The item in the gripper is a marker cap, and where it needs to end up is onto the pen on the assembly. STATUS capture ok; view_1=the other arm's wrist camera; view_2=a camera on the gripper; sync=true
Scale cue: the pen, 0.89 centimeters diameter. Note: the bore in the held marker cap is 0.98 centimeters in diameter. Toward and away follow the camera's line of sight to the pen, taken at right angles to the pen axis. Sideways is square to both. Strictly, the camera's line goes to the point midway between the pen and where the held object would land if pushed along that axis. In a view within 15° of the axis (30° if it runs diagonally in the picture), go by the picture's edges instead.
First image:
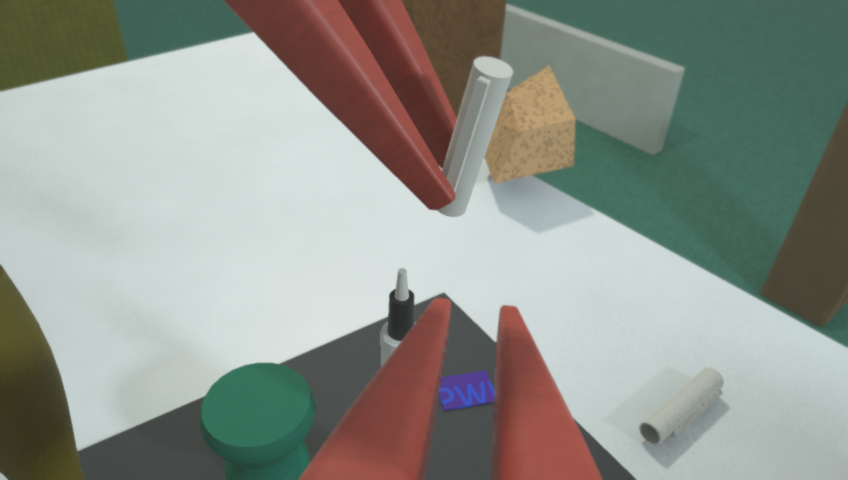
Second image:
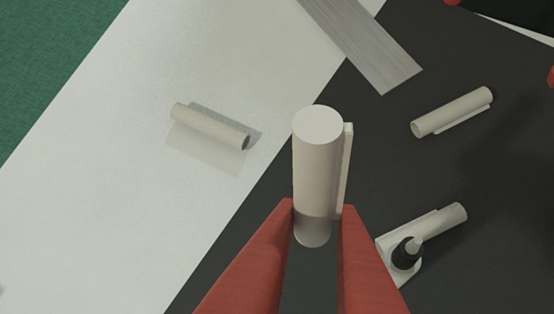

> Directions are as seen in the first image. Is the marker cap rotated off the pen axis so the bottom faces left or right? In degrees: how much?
left, 11°
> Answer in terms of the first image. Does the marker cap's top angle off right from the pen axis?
yes
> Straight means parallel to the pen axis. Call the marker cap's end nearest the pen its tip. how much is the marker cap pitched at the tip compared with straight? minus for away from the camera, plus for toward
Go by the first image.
-5°
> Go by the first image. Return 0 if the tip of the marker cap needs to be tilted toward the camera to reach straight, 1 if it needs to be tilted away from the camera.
0
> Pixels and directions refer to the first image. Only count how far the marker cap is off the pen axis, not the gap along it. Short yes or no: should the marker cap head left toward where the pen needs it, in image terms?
Yes
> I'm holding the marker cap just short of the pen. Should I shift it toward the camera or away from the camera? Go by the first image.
I should shift it toward the camera.
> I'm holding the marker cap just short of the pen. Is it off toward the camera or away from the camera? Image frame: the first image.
It's off away from the camera.
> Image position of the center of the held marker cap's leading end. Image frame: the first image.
(449, 206)
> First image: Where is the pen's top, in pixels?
(402, 270)
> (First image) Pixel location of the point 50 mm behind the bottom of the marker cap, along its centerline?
(490, 75)
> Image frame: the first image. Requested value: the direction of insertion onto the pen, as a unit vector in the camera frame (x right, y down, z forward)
[-0.03, 0.80, 0.60]
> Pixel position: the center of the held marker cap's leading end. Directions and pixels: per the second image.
(312, 231)
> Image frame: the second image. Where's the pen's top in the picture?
(418, 240)
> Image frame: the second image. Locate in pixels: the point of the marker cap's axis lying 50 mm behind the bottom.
(317, 131)
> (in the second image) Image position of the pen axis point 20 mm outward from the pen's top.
(433, 222)
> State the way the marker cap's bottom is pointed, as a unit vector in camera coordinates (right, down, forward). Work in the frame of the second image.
[0.03, 0.59, 0.81]
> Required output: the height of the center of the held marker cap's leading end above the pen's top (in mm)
3.8 mm
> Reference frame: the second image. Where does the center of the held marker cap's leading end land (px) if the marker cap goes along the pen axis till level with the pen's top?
(312, 234)
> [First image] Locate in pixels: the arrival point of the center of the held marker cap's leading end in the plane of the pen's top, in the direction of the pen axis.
(448, 215)
